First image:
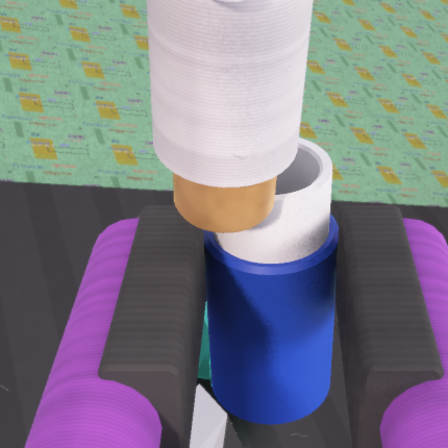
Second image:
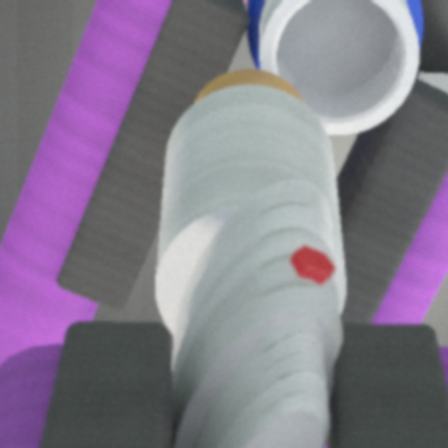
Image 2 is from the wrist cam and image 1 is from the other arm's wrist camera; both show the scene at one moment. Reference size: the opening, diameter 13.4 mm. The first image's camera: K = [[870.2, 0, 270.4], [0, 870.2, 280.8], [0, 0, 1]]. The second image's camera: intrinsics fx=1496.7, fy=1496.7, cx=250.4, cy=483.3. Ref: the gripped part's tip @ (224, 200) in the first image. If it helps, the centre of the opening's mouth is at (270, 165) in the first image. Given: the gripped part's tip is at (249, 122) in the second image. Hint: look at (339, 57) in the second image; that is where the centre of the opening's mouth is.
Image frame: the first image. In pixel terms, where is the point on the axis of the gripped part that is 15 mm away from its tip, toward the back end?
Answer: (227, 100)
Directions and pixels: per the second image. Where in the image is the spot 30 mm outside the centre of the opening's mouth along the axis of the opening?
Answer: (355, 156)
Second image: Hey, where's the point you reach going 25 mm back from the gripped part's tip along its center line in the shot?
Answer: (250, 241)
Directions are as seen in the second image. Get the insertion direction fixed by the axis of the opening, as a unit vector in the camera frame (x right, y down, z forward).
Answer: [0.00, -0.53, 0.85]
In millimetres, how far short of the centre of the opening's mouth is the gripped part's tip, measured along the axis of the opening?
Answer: 1.1 mm
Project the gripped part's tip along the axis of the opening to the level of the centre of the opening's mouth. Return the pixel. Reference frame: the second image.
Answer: (249, 118)
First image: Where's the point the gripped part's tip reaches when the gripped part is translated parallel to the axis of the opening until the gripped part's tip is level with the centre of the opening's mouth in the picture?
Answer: (224, 207)
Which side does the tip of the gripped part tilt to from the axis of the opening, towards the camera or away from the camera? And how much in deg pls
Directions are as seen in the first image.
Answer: 6.6 degrees away
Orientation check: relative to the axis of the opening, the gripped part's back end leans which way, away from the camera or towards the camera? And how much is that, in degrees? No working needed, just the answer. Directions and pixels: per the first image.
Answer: 6.6 degrees towards
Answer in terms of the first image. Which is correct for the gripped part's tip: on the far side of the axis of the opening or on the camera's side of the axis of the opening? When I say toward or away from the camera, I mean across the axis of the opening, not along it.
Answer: Camera's side
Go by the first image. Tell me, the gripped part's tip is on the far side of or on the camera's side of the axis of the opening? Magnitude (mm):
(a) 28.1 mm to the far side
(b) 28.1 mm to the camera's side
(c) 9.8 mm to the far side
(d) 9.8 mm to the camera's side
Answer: d
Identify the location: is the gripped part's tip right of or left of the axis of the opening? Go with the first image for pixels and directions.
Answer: Left
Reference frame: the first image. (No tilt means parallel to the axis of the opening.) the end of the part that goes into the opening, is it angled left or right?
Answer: left
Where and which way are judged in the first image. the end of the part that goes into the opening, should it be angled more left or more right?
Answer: right
